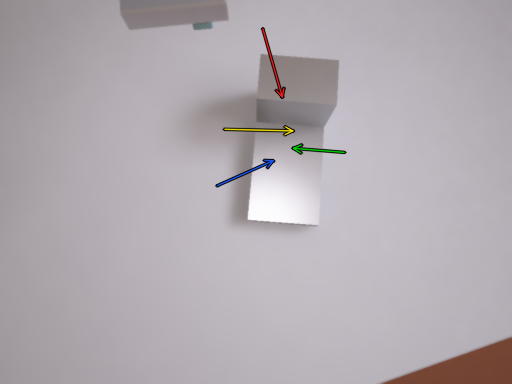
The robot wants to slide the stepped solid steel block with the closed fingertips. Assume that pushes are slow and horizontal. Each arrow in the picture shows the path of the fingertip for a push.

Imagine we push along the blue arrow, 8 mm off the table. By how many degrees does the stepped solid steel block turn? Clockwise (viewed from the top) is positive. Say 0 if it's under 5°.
-16

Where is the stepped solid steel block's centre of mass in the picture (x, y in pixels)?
(290, 126)
